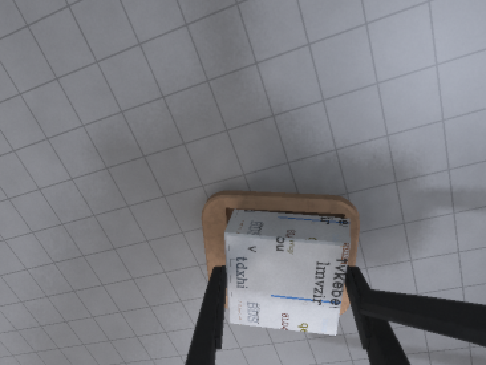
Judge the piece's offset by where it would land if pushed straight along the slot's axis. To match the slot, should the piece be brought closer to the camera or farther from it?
Farther
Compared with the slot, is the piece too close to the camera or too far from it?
Too close
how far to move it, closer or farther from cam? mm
farther, 1.8 mm
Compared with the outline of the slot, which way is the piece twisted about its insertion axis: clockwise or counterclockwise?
It's twisted clockwise.
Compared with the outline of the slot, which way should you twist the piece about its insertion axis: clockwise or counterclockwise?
Twist it counterclockwise.
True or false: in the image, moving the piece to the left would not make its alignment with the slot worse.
True
